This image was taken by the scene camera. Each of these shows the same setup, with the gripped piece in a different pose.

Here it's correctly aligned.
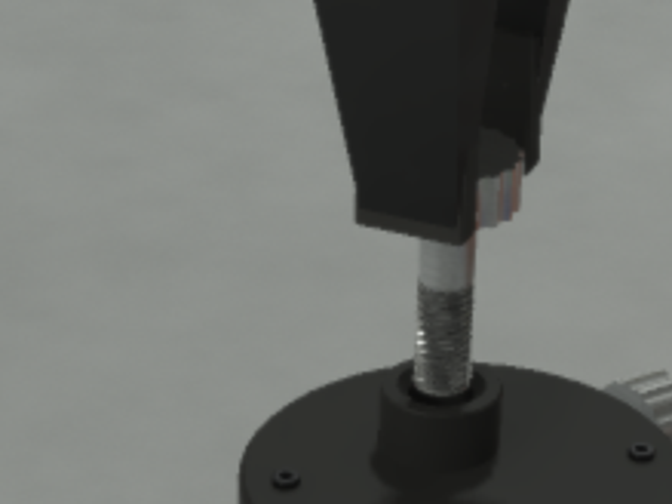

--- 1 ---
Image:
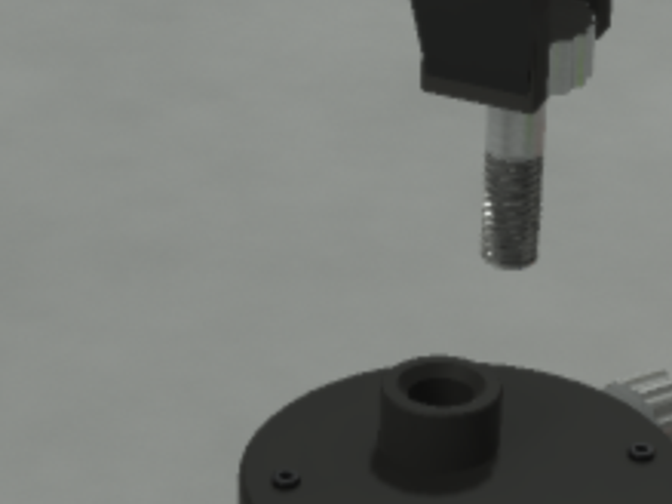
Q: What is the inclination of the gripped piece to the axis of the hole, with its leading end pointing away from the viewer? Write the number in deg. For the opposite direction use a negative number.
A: 2.9

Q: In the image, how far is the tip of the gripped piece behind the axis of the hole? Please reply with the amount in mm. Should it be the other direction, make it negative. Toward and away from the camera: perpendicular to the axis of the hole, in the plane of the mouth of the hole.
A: -9.4

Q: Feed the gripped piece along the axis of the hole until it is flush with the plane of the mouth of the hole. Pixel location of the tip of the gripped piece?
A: (500, 413)

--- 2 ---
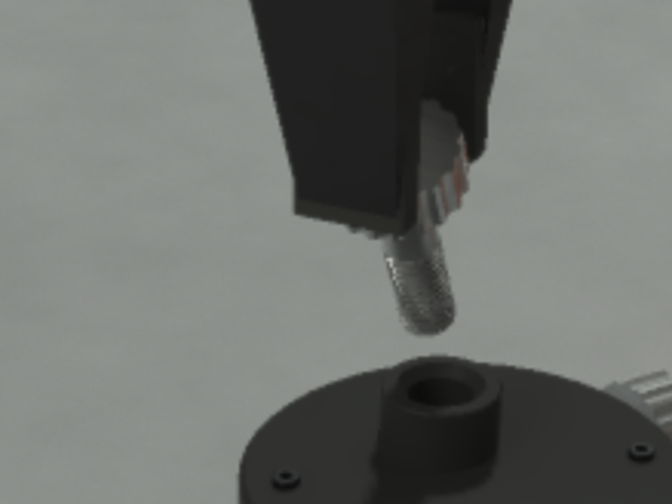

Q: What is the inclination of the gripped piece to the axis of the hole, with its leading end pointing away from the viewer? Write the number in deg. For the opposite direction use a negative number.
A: 24.0

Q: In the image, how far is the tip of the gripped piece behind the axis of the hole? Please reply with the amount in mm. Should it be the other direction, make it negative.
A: 4.8

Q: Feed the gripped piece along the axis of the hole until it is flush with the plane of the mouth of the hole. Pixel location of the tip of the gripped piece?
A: (426, 370)
